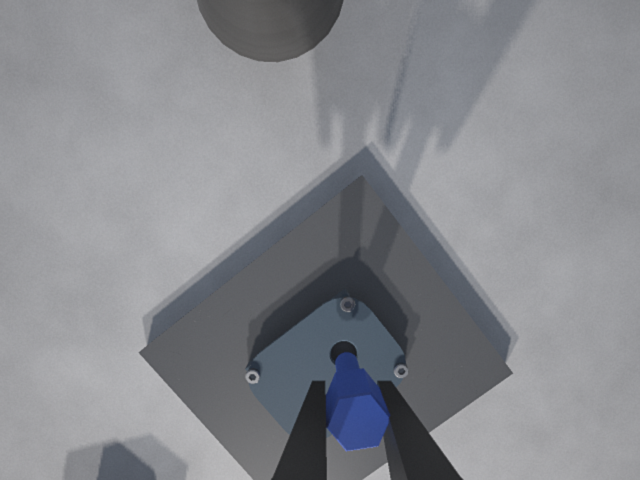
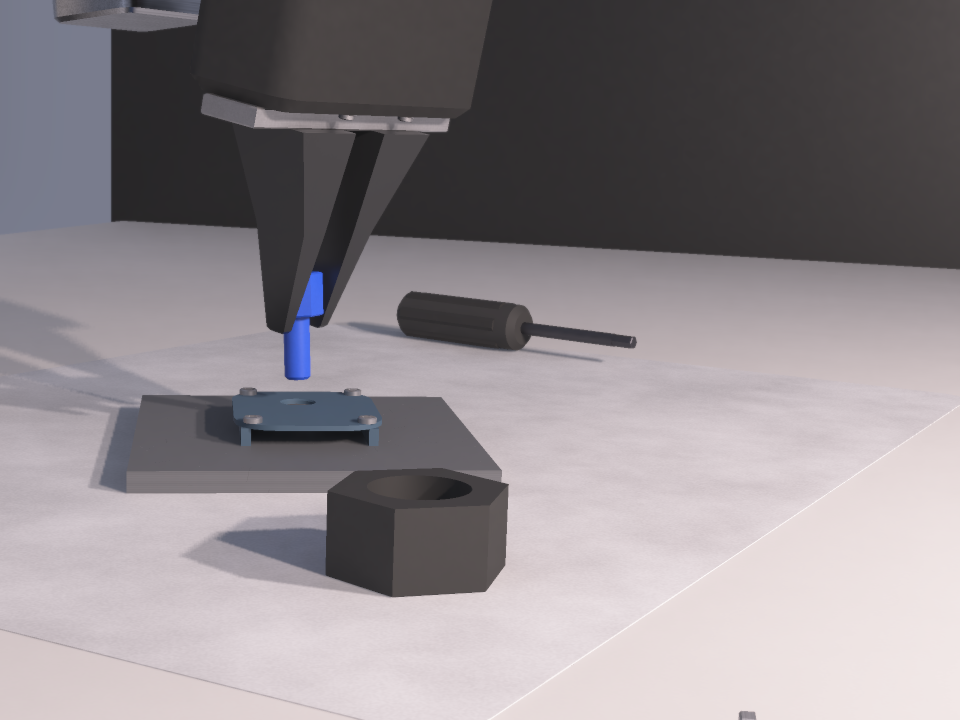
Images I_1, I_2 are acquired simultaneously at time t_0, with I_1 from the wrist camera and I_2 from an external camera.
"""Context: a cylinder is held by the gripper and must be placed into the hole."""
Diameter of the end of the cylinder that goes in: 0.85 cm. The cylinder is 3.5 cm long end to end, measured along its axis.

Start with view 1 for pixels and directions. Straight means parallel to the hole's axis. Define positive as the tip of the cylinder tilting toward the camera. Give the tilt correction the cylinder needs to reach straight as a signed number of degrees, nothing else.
3
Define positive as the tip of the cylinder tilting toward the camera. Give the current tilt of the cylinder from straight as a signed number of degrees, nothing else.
-3
